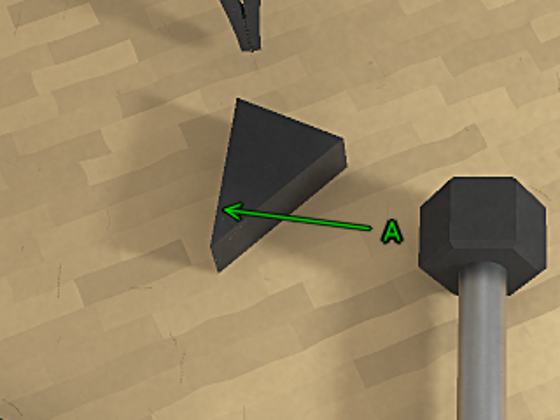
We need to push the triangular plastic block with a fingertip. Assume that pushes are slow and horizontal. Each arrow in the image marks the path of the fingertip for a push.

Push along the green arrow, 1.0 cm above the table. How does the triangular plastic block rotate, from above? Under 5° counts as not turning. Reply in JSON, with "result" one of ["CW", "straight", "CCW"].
{"result": "CW"}
